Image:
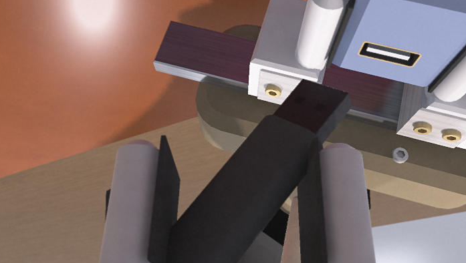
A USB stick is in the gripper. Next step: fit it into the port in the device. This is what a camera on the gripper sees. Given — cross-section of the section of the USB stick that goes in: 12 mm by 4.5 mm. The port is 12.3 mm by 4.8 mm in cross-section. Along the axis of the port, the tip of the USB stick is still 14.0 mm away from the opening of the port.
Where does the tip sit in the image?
(327,91)

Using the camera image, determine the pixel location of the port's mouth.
(388,54)

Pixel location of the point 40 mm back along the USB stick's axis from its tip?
(209,237)

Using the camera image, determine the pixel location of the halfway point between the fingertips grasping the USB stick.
(238,160)

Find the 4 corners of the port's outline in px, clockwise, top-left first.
(365,41), (420,54), (411,66), (358,54)

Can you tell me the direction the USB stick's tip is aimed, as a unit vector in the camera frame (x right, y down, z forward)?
[0.63, -0.75, 0.23]

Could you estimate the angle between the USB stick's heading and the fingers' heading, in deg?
38°

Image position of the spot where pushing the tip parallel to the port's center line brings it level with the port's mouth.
(339,39)

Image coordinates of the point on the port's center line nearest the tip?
(378,107)

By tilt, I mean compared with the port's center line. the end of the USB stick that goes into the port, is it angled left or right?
right

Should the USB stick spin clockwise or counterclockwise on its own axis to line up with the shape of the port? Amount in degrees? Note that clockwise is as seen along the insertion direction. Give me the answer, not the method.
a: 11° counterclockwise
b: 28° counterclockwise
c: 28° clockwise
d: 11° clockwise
c

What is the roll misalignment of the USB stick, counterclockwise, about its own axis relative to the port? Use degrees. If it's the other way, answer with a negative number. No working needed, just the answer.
28

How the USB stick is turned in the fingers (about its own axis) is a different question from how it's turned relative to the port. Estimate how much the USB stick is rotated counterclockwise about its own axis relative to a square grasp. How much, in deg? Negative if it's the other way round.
29

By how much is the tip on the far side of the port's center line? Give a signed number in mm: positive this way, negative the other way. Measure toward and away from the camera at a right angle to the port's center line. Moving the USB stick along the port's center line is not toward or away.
-3.3

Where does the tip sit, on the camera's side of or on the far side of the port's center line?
Camera's side
